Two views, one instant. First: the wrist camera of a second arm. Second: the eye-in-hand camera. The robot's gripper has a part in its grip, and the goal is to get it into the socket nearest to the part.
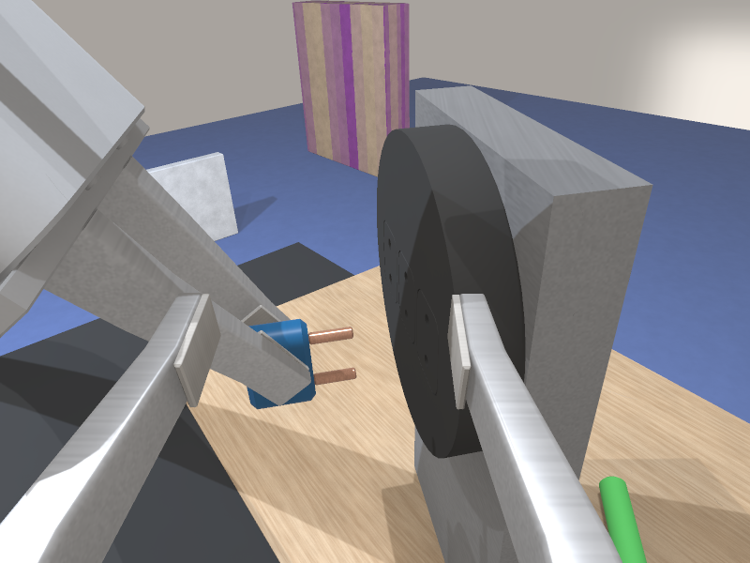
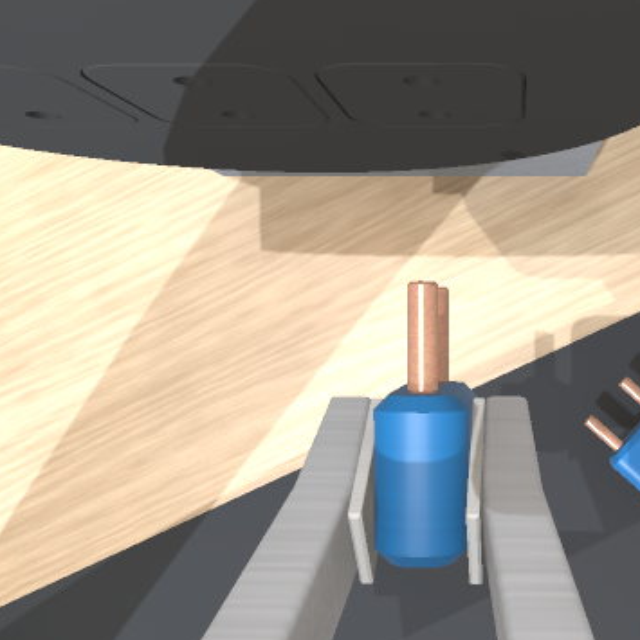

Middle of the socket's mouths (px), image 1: (426, 341)
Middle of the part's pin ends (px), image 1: (354, 353)
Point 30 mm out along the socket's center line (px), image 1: (347, 354)
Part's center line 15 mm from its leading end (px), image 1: (313, 359)
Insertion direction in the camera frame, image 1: [0.98, -0.13, 0.14]
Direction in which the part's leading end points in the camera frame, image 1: [0.98, -0.13, 0.14]
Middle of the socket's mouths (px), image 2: (428, 99)
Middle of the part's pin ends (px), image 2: (429, 284)
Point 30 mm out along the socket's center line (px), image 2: (429, 300)
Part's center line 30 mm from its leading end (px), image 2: (430, 480)
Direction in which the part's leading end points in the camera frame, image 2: [0.00, -1.00, -0.07]
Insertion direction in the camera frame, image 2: [0.00, -1.00, -0.07]
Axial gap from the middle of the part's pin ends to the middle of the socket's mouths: 2.75 cm
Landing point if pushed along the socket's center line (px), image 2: (428, 99)
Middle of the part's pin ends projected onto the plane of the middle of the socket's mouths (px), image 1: (426, 342)
